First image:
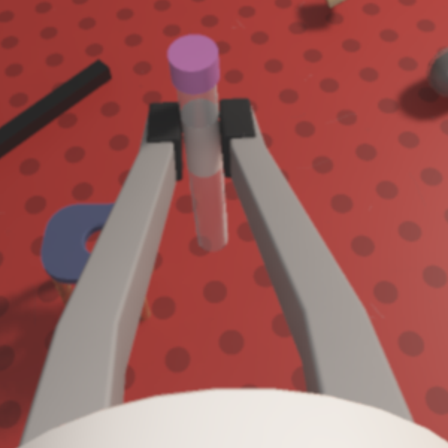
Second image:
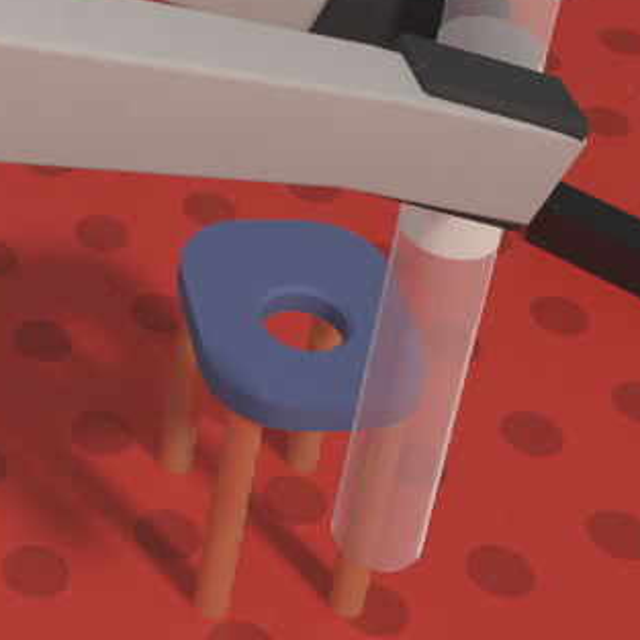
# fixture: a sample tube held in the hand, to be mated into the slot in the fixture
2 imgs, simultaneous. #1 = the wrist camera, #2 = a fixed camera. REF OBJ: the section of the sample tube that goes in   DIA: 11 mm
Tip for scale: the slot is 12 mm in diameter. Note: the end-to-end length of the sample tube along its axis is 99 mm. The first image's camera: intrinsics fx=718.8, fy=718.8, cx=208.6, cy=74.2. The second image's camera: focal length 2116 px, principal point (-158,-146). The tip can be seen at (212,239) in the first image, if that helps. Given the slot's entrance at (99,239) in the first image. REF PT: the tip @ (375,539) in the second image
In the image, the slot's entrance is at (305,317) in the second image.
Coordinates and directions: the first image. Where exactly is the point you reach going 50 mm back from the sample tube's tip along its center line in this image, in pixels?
(204,160)
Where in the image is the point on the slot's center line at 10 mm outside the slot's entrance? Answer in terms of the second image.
(316,262)
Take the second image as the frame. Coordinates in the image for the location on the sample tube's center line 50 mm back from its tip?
(450,221)
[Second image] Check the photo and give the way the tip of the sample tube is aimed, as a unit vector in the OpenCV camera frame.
[-0.04, 0.87, 0.50]
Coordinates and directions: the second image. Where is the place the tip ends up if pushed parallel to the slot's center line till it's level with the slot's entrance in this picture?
(372,553)
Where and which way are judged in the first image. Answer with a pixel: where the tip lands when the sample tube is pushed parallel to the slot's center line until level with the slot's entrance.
(213,242)
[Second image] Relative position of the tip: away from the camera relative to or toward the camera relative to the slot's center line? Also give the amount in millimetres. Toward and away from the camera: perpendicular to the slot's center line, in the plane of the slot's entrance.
toward, 39.8 mm
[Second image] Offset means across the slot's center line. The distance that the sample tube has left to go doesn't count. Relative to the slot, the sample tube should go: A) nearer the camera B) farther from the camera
B
